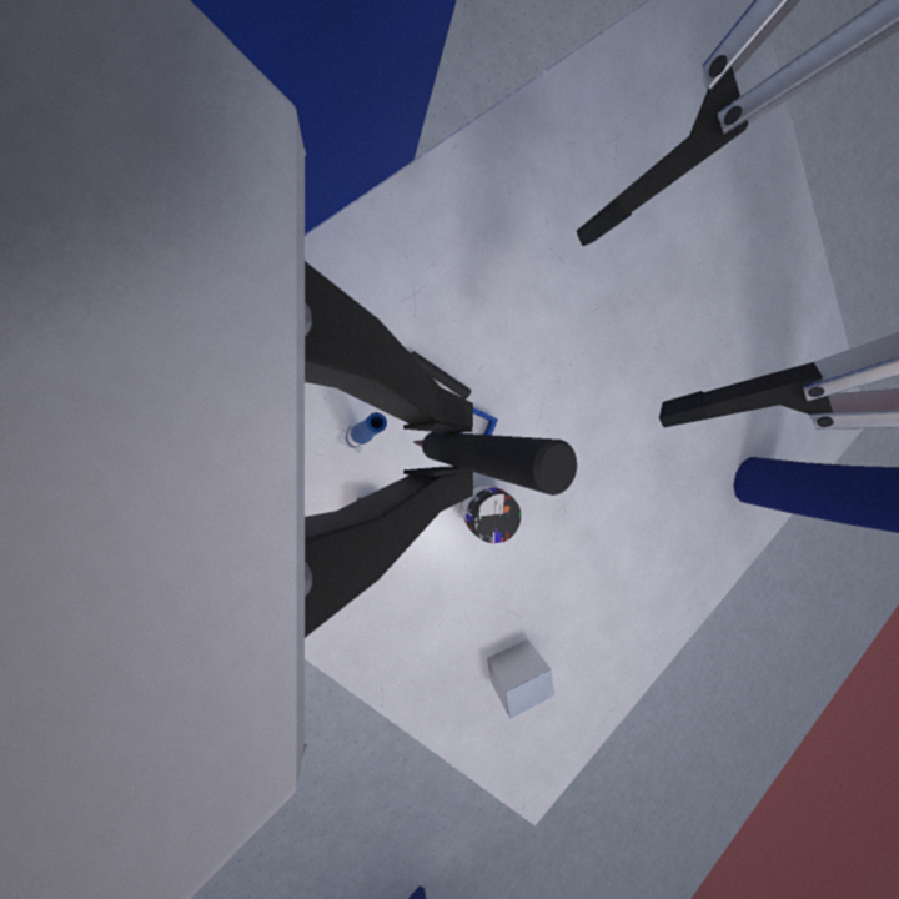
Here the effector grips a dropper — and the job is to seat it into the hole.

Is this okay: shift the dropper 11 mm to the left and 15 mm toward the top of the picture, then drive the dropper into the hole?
Not yet. Tilt the dropper's tail end 8° toward the top of the picture, pivoting on its leading end. Then make that move, and push it straight in.
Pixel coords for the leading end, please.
[414, 441]
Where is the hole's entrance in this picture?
[376, 422]
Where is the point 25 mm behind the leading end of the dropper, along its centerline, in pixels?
[432, 445]
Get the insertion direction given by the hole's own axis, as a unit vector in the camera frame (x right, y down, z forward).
[-0.40, 0.06, 0.91]
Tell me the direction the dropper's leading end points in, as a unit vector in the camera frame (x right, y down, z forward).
[-0.41, -0.08, 0.91]
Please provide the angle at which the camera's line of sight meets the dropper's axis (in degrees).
18
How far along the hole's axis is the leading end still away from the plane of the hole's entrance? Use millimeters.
Can't tell exactly from nearly end-on: roughly 40 to 61 mm. A look from the side would settle it.
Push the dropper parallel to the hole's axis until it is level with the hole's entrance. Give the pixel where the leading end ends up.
[394, 447]
